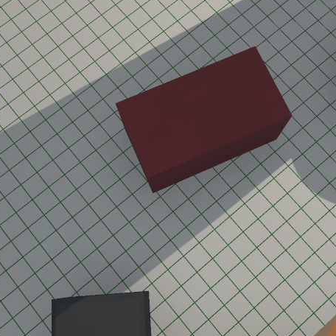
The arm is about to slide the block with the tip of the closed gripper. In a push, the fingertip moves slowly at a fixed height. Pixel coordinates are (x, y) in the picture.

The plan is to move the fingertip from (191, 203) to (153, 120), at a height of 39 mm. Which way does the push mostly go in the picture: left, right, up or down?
up

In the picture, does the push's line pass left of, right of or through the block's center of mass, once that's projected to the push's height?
Left of it

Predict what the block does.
It slides, and turns clockwise by about 40° (seen from above).
